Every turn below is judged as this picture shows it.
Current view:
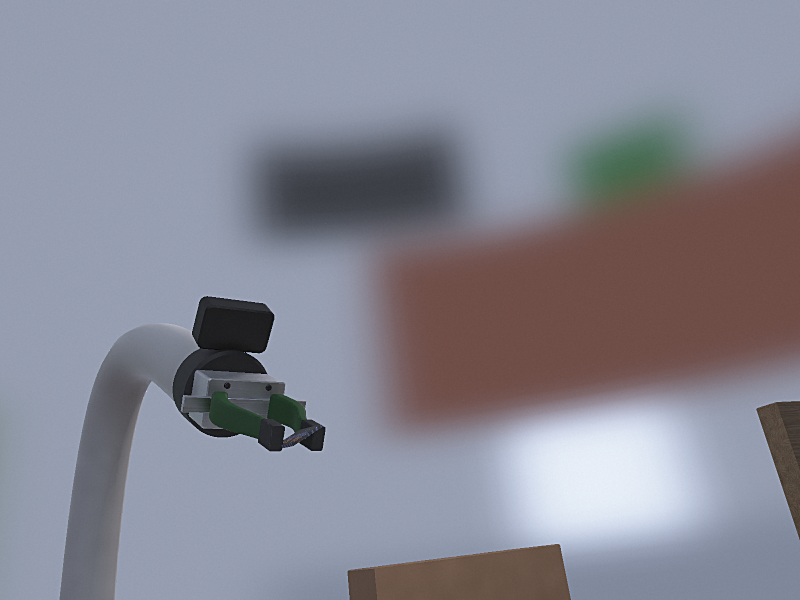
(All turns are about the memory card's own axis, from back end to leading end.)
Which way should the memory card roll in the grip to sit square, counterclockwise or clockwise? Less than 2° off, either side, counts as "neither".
clockwise
